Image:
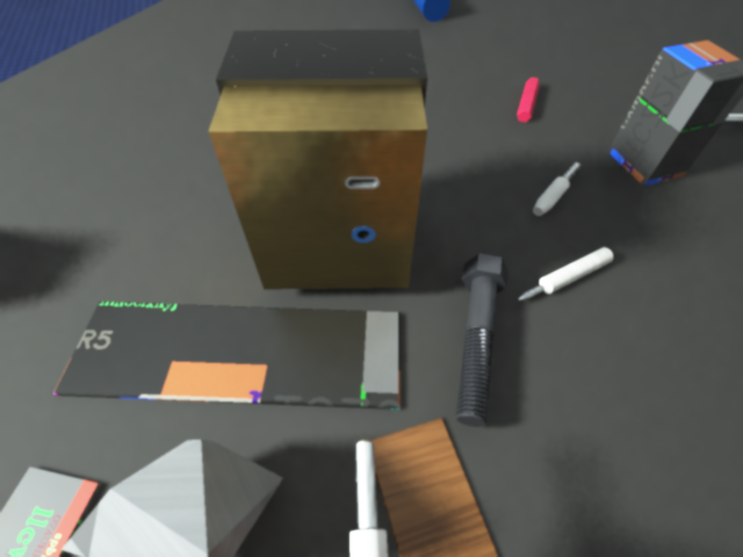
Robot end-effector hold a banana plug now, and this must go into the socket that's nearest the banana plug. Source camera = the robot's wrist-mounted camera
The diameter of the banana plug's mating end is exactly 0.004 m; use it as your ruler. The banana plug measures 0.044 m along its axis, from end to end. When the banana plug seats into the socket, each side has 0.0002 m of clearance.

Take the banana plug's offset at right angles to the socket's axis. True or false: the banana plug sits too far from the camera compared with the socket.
False
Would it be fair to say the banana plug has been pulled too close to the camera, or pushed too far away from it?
pulled
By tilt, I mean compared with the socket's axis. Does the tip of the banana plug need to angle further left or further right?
Further right
